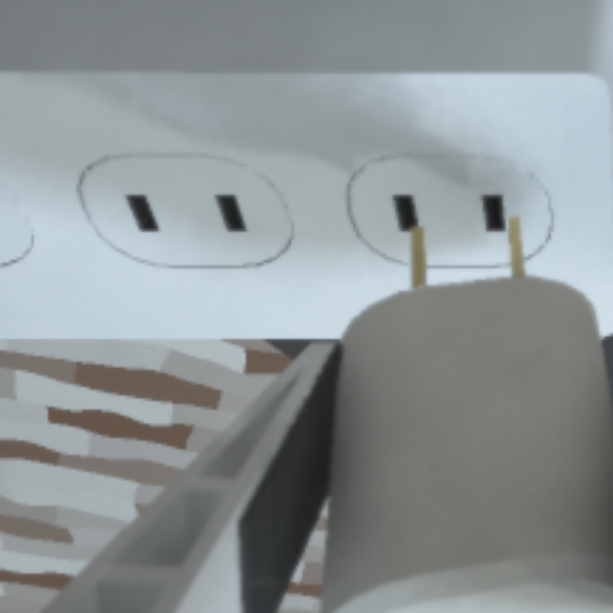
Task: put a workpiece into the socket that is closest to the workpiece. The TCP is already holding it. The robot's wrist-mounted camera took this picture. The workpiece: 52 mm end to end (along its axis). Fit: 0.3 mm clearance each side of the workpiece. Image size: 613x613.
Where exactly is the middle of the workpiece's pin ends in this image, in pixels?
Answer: [467, 236]

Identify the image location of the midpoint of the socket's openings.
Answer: [450, 213]

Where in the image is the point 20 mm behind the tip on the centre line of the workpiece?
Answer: [473, 359]

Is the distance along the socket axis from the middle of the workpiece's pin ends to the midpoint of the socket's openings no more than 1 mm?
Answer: no

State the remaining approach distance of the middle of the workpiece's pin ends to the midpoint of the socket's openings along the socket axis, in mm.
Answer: 7.9 mm

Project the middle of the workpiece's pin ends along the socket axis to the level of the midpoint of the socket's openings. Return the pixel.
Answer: [475, 194]

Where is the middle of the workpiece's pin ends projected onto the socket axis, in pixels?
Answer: [440, 256]

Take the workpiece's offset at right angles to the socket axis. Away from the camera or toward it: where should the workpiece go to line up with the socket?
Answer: Away from it

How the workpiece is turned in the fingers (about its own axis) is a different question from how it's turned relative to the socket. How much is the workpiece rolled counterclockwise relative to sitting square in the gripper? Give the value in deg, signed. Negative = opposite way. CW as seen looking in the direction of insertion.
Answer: 0

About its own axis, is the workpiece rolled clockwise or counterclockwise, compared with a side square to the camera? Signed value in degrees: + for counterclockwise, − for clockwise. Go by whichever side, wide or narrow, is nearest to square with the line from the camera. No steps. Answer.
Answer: 1

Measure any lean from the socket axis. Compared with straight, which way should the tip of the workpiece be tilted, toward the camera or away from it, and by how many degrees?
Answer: Toward the camera, 3°

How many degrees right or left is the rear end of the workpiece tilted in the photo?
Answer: 10° right.

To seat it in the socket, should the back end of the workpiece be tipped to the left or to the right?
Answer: left

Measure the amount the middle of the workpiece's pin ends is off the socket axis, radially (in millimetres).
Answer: 5.7
